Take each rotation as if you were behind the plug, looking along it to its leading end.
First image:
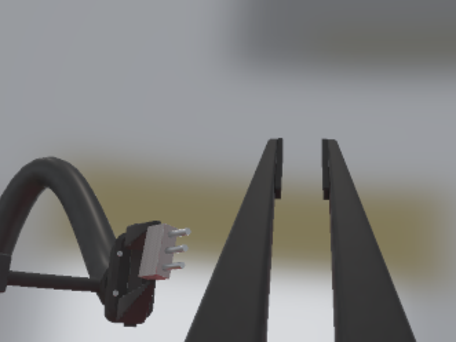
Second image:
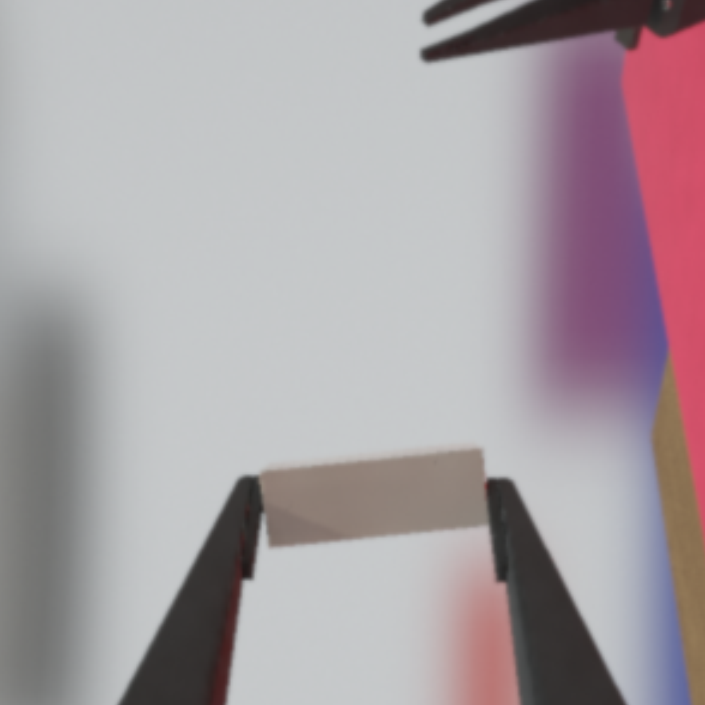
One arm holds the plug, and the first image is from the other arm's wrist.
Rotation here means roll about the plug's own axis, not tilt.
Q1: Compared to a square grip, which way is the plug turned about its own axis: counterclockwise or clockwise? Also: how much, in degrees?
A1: counterclockwise, 7 degrees
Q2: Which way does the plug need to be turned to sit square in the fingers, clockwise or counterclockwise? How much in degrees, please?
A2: clockwise, 7 degrees
